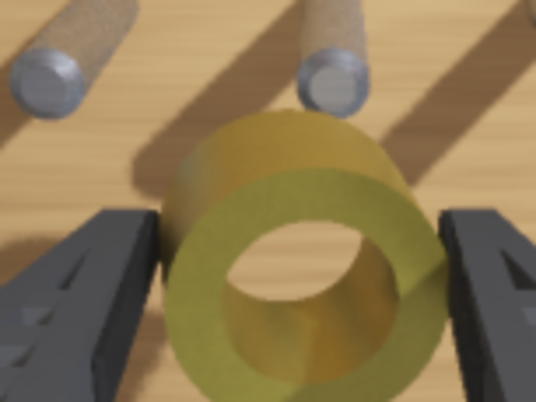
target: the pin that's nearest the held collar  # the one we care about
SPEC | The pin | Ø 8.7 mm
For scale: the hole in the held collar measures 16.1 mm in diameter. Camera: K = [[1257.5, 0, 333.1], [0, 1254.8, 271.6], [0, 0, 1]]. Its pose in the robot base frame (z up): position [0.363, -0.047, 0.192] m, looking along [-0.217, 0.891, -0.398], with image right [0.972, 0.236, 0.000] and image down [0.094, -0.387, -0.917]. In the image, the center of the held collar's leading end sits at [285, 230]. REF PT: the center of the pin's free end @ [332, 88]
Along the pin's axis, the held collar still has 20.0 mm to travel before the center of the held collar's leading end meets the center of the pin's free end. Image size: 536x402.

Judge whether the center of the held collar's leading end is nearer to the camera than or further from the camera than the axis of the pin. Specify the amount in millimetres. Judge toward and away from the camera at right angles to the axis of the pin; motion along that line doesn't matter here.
further, 10 mm
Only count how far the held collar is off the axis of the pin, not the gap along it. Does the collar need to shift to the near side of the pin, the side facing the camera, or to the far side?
near
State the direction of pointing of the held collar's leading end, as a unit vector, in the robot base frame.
[-0.38, 0.92, 0.01]
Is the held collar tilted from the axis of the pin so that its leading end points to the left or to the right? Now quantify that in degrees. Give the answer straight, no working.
left, 9°
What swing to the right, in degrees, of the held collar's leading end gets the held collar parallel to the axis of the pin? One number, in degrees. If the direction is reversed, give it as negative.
9
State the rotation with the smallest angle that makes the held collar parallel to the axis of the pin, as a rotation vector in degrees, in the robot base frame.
[0, 0, -9]
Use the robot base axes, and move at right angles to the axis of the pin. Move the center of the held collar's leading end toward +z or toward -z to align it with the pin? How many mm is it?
+z, 9 mm
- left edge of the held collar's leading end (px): [158, 230]
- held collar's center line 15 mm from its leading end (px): [305, 290]
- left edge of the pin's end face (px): [309, 87]
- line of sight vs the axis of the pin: 15°
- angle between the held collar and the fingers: 9°
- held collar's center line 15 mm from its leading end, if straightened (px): [280, 290]
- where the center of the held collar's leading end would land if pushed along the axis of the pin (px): [291, 167]
